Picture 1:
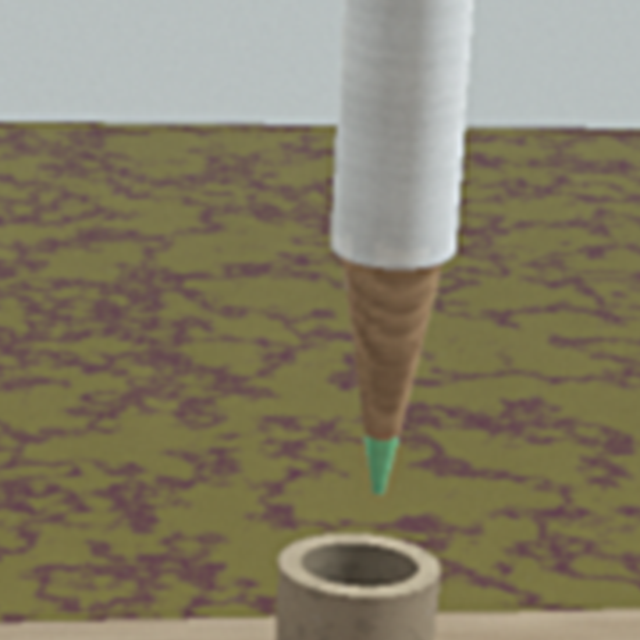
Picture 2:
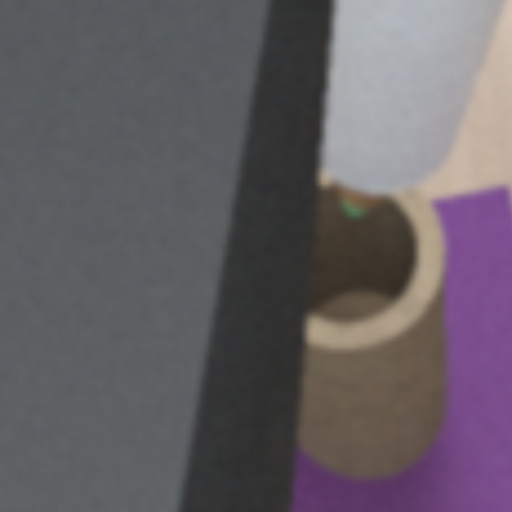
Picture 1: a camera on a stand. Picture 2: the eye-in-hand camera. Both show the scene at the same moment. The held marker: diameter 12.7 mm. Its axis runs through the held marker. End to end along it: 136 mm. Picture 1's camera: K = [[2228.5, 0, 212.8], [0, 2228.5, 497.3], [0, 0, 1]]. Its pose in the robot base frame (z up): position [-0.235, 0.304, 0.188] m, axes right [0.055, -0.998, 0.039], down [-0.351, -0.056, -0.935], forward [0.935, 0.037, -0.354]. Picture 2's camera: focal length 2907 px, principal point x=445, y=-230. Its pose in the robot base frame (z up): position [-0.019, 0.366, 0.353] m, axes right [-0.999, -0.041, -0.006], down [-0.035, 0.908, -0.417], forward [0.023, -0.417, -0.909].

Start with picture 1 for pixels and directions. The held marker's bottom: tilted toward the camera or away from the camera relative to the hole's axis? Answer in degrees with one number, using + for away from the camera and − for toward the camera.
6
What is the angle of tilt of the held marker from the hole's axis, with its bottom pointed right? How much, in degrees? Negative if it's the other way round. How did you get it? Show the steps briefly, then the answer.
Bottom at x=378, y=492
50 mm back along its center line: x=405, y=40
If it were straight, that would be at x=410, y=30
The difference has a component of 4.2 px left
At about 10.01 px/mm, that's 4.2 / 10.01 = 0.4 mm
Its upper end leans asin(0.4 / 50) = 0° that way
So: 0
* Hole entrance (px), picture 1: x=359, y=564
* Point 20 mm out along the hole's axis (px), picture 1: x=371, y=393
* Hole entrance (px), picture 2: x=346, y=252
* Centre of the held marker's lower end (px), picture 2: x=355, y=209
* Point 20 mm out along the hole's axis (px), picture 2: x=337, y=189
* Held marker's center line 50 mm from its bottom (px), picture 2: x=402, y=31
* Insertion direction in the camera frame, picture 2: [0.01, 0.42, 0.91]
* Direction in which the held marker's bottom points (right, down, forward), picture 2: [-0.10, 0.40, 0.91]
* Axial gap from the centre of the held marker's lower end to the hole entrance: 9.1 mm
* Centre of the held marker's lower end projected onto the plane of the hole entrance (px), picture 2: x=358, y=237
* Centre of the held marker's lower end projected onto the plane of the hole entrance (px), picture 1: x=372, y=568
